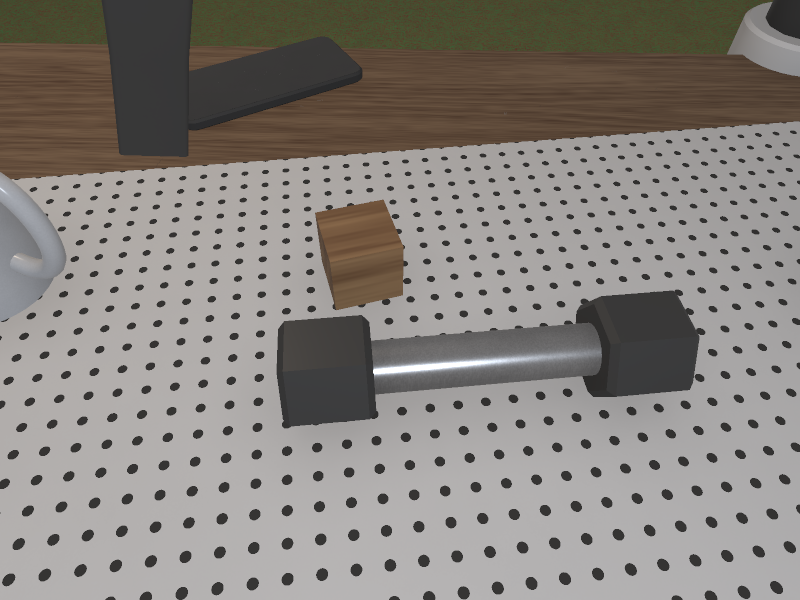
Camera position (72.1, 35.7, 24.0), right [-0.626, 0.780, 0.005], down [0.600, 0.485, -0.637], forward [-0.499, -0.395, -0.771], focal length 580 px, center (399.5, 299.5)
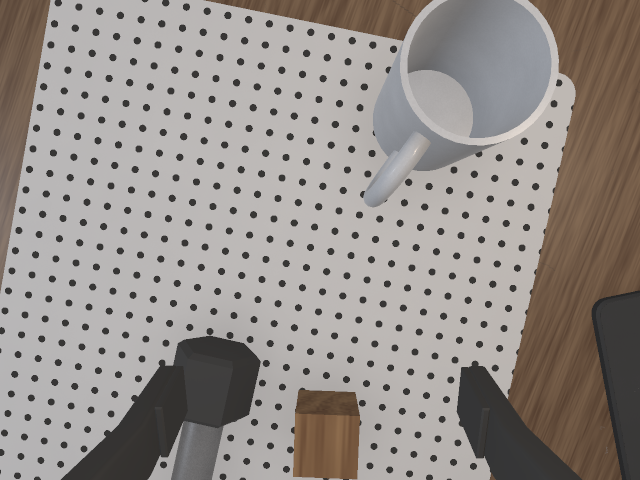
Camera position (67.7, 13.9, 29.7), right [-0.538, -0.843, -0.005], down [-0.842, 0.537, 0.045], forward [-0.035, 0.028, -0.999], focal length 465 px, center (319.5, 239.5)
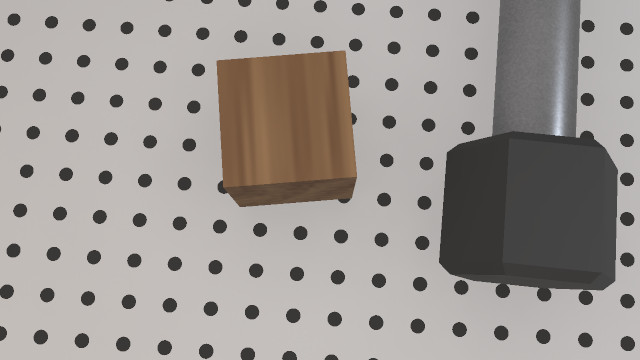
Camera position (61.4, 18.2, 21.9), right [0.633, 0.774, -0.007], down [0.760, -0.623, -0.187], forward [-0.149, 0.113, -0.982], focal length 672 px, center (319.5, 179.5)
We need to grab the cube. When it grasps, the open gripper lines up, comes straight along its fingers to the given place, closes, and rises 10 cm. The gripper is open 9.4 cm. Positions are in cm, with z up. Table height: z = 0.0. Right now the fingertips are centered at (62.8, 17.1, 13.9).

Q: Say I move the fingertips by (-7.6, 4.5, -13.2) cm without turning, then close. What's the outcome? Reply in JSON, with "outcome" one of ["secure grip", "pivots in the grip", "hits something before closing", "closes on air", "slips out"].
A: {"outcome": "secure grip"}

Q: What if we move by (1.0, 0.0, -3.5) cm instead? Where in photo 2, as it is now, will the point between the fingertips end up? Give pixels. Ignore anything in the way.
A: (309, 339)

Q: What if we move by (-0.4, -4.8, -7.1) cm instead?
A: (408, 292)

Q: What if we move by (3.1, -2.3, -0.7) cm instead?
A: (330, 276)

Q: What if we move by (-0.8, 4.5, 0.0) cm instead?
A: (225, 476)
